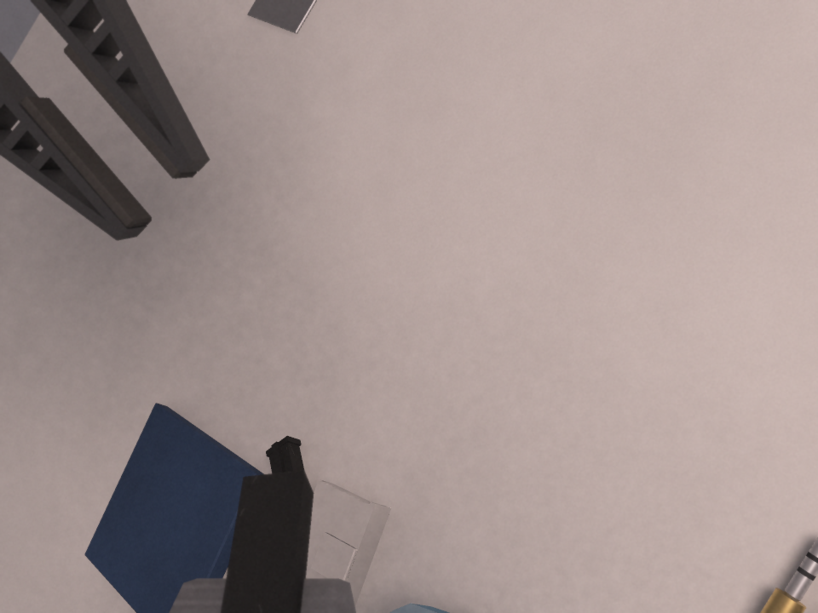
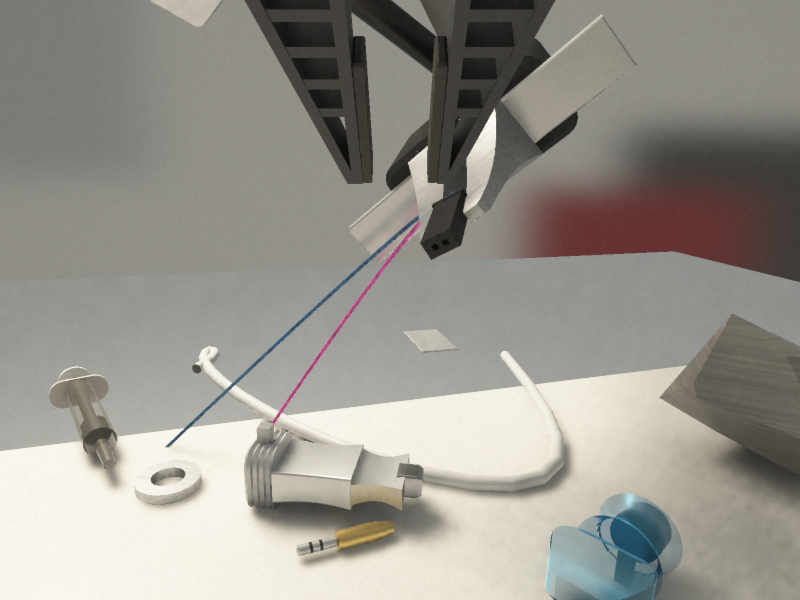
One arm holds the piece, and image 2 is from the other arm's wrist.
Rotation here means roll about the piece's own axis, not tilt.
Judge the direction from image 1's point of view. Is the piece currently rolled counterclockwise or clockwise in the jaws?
counterclockwise
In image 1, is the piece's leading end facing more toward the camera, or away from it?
away
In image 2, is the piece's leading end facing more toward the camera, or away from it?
toward
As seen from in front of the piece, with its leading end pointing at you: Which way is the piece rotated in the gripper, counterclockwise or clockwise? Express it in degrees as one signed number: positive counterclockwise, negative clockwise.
-10
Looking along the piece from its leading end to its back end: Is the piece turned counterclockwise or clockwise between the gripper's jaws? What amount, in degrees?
clockwise, 10°
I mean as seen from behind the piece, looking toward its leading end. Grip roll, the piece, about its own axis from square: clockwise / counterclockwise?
counterclockwise
